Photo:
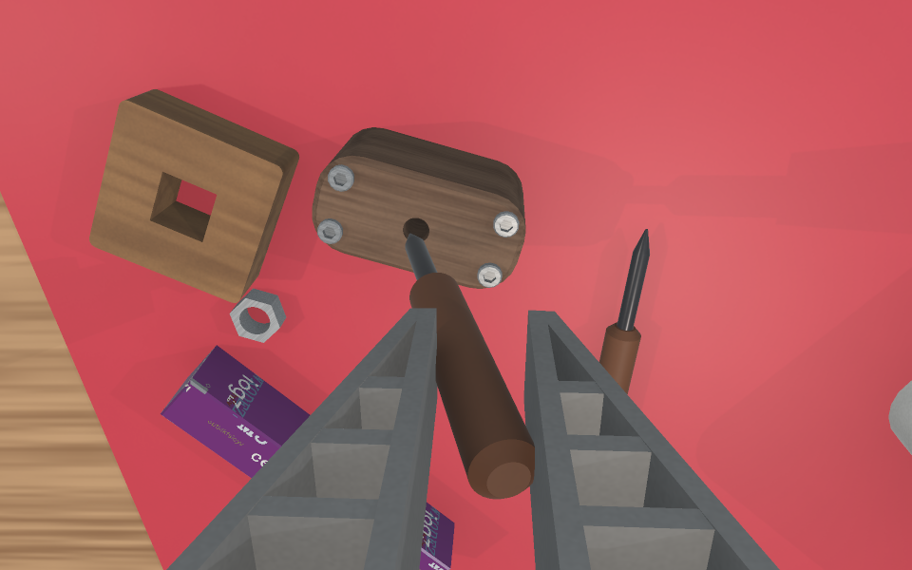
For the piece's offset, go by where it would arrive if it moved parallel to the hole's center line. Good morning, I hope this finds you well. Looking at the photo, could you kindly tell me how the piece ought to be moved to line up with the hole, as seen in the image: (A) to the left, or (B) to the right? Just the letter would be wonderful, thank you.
B

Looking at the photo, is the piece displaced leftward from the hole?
Yes

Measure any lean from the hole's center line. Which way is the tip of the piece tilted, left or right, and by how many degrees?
Left, 15 degrees

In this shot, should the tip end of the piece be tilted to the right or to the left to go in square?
It should be tilted to the right.

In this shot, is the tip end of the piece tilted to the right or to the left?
It's tilted to the left.

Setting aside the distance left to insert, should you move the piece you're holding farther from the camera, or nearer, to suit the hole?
Nearer
